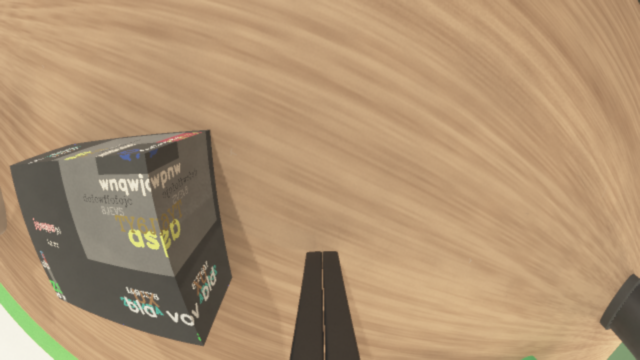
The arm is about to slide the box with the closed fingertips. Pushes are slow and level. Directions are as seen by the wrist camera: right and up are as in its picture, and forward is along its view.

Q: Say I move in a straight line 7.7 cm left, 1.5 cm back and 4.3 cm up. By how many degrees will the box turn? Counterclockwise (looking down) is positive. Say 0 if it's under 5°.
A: 30
